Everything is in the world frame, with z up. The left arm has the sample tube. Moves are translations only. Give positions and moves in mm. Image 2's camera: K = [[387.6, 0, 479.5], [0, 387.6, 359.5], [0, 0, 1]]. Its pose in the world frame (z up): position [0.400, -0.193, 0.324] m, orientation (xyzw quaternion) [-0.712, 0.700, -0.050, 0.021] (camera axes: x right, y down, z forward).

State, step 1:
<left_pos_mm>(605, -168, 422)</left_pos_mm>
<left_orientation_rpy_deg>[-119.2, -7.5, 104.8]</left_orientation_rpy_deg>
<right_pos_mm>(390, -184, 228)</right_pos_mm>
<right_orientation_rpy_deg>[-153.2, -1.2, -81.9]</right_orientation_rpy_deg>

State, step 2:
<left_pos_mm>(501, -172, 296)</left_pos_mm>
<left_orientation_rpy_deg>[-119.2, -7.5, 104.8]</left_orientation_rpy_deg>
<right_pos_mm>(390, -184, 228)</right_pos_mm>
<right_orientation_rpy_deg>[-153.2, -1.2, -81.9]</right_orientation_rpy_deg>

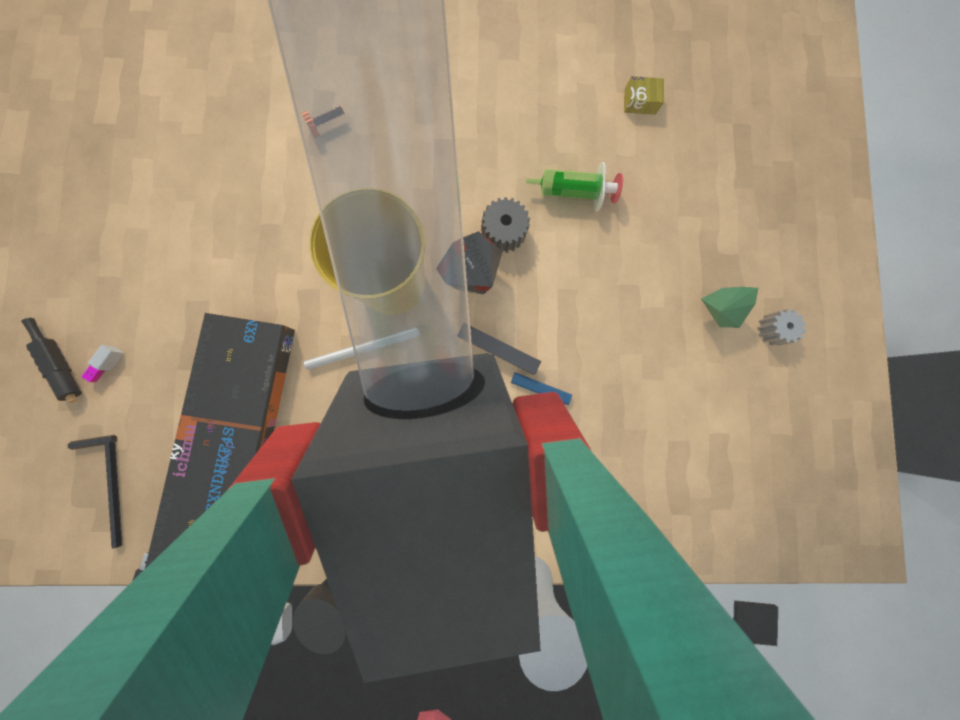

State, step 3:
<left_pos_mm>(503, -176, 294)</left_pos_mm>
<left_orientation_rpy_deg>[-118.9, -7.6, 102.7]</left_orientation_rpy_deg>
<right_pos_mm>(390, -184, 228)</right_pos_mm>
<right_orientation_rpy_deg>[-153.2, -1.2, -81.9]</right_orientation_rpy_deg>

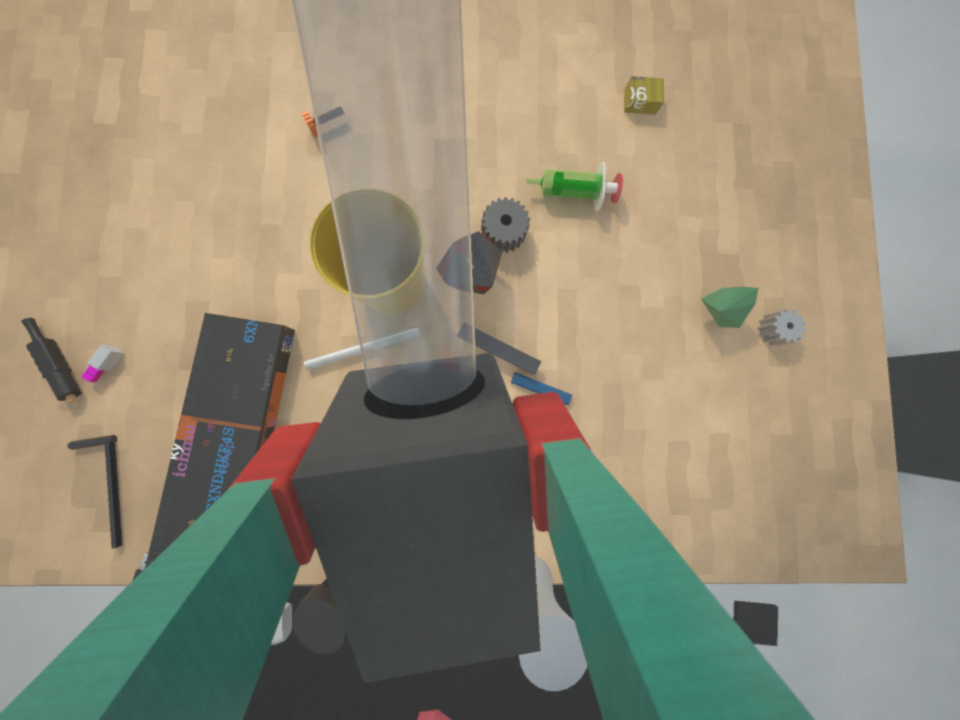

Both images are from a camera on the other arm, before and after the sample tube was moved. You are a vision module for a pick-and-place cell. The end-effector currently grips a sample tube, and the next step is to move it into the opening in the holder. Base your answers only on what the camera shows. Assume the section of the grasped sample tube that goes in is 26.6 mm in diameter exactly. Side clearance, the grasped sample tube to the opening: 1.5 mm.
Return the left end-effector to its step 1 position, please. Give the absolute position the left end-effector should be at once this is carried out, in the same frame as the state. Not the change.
(605, -168, 422)
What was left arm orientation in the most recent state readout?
[-118.9, -7.6, 102.7]
